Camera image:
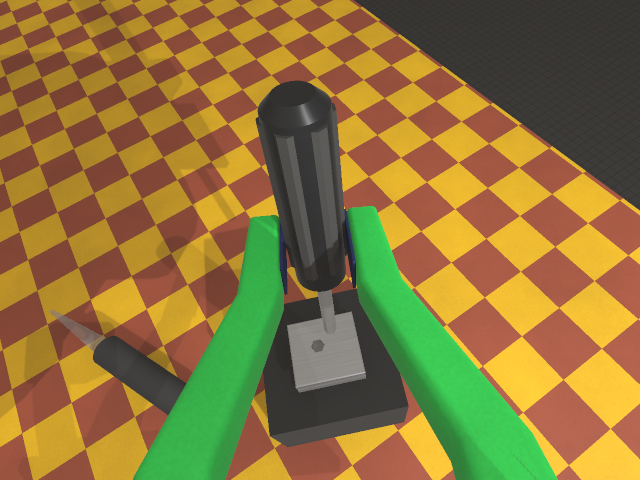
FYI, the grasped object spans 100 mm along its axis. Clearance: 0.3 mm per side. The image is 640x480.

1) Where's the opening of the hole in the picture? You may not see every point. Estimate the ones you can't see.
(317, 345)
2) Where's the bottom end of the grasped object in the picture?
(330, 329)
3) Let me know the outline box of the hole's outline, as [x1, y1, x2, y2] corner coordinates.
[311, 339, 324, 352]
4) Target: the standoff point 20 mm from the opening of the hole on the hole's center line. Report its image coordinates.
(310, 328)
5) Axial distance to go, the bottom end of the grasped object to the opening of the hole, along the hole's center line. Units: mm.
8 mm
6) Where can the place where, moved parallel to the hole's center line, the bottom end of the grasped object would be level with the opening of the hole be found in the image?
(332, 336)
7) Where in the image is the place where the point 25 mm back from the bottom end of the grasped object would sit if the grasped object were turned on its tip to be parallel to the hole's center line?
(323, 303)
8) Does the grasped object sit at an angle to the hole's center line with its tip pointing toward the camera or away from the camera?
Toward
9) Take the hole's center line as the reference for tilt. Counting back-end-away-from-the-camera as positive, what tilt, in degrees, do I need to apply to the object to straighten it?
-8.5 degrees
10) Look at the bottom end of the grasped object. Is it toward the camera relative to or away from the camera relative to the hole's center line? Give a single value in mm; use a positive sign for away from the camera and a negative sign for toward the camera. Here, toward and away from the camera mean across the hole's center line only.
+2
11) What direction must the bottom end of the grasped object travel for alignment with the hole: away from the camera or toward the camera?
Toward
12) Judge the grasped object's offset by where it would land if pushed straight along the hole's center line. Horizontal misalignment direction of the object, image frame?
right
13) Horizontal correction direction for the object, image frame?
left
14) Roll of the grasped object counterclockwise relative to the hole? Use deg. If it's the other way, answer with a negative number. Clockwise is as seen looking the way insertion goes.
-4.5
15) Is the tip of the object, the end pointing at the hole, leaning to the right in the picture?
No
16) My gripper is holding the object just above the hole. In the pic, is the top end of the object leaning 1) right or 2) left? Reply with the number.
1
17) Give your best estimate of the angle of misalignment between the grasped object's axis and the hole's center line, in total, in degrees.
9.4
